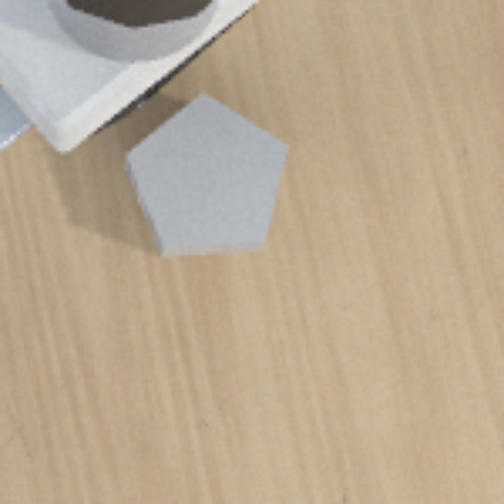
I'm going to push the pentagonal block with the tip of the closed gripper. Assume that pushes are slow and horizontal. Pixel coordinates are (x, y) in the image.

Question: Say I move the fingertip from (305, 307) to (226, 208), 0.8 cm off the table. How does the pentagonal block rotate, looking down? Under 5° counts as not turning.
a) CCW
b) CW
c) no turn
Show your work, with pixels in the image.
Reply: In the image, it goes mostly up.
The center of mass is at (207, 181).
The push's line passes through the center of mass.
Pushing up, through the center of mass, slides it with almost no turn.
Answer: c
